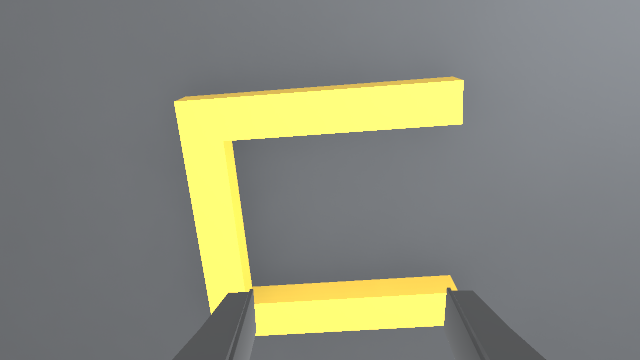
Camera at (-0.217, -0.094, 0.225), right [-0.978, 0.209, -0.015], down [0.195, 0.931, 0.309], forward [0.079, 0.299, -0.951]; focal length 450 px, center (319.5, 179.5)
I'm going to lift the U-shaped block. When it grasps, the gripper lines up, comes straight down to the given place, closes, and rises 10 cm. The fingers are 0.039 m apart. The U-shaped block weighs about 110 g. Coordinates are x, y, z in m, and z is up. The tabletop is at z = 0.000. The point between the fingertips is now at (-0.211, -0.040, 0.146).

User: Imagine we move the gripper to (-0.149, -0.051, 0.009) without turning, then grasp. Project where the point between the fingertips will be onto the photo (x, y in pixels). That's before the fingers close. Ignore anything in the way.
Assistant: (209, 151)

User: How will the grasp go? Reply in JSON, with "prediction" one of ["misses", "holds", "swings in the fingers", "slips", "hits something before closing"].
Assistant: {"prediction": "holds"}

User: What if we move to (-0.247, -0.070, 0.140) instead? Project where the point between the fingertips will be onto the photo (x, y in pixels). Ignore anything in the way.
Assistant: (506, 124)

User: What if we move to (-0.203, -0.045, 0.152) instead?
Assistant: (304, 310)
